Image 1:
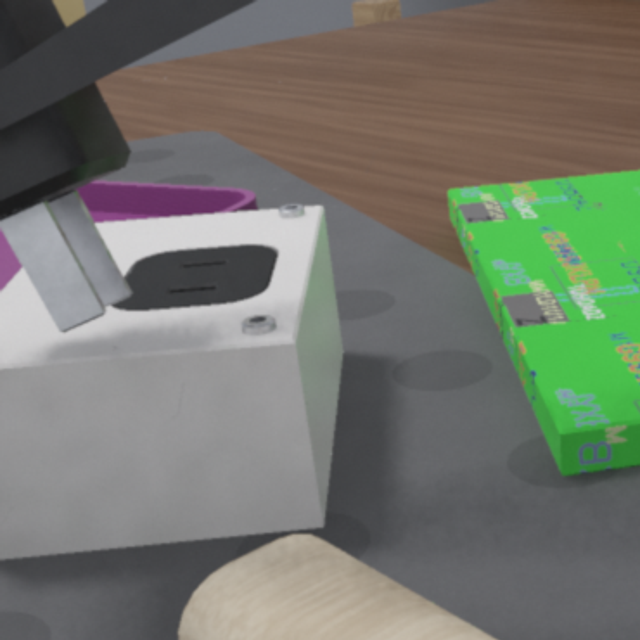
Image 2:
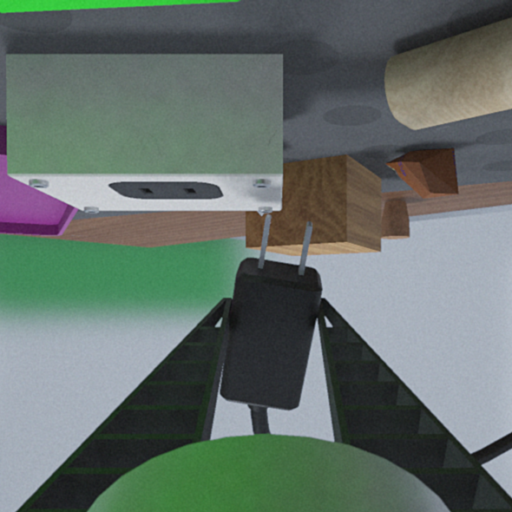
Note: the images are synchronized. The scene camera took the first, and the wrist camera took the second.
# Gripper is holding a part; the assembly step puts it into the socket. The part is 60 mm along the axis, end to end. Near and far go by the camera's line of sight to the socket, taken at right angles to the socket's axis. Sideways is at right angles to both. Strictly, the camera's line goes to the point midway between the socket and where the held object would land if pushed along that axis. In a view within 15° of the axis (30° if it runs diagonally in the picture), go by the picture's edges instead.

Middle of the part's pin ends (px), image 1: (98, 313)
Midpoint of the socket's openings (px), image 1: (198, 275)
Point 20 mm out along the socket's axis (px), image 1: (175, 154)
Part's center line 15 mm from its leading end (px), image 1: (41, 210)
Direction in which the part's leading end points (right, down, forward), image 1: [0.39, 0.87, 0.29]
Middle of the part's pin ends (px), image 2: (289, 219)
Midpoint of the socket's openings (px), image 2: (168, 191)
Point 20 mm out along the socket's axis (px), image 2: (168, 260)
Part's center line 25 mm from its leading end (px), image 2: (276, 296)
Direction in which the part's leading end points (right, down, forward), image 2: [0.16, -0.92, -0.35]
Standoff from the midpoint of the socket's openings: 7 mm
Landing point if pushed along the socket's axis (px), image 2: (289, 195)
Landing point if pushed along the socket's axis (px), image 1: (109, 362)

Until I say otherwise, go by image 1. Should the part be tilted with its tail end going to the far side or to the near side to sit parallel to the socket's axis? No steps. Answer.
Near side

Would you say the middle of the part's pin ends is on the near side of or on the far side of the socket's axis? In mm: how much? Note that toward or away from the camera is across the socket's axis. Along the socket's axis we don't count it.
33 mm to the near side

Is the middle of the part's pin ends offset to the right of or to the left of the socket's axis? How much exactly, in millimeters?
15 mm left

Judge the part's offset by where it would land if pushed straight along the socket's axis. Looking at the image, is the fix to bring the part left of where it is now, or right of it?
The fix is to bring it right.

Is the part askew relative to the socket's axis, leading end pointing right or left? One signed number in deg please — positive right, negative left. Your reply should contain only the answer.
16.2

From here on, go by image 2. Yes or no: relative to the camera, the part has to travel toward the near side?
Yes

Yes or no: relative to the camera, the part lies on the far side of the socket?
Yes
